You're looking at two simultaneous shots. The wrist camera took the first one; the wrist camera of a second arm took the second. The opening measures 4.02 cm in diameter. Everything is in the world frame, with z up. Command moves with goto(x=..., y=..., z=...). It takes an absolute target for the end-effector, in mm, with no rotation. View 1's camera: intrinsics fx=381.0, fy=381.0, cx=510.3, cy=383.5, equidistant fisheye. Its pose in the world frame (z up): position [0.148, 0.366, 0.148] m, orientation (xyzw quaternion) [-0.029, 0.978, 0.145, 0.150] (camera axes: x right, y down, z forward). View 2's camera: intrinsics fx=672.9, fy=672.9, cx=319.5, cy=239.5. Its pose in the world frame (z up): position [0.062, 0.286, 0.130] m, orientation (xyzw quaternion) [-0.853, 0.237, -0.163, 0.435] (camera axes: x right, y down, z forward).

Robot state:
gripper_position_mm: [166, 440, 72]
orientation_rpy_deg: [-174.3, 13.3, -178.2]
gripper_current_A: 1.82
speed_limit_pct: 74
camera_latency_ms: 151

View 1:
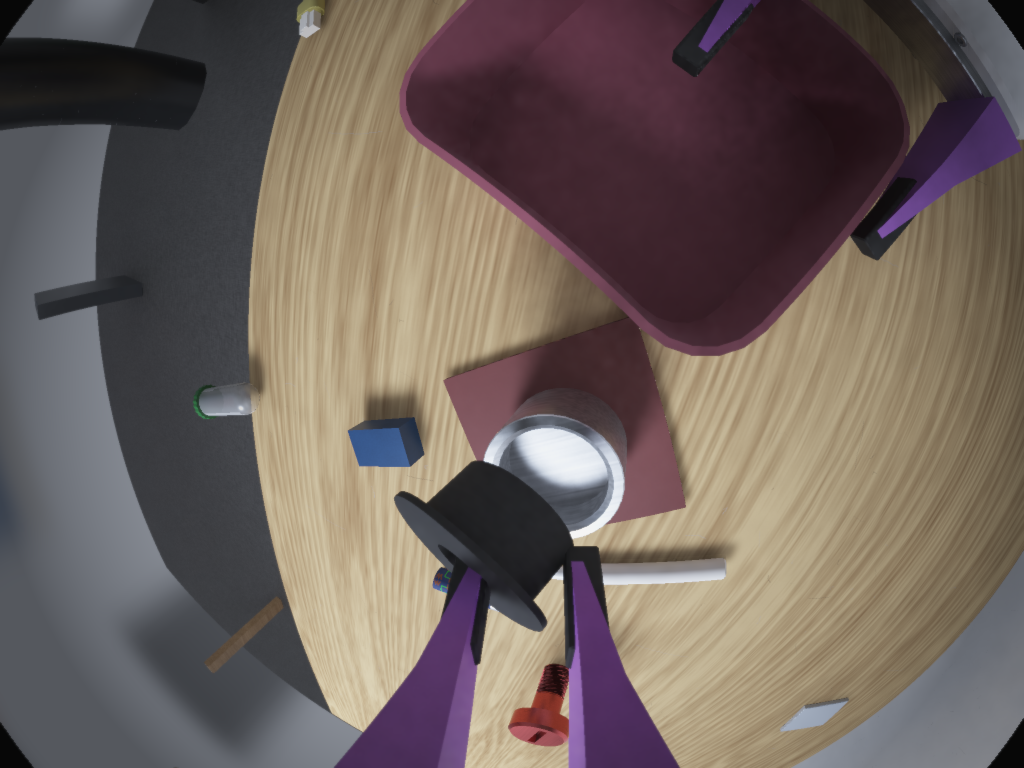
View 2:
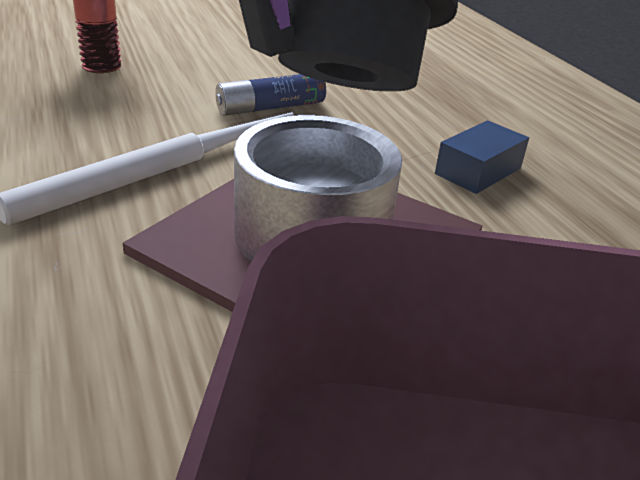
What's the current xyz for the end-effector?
[166, 440, 72]
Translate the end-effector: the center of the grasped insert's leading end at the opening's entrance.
goto(x=161, y=444, z=46)
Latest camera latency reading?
151 ms
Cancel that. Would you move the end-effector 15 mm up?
goto(x=166, y=440, z=87)
